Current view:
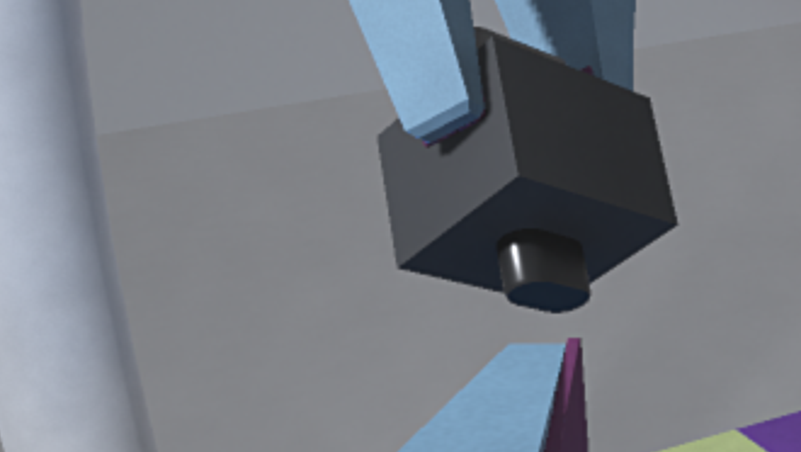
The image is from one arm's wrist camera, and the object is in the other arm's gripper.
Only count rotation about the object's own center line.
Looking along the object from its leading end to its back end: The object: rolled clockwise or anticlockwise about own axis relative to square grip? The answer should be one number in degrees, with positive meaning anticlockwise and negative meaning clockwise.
15
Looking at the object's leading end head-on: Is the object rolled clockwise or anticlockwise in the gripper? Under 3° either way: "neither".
Anticlockwise
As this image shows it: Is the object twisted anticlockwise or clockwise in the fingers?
Anticlockwise
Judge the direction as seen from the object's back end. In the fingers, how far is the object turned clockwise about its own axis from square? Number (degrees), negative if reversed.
15
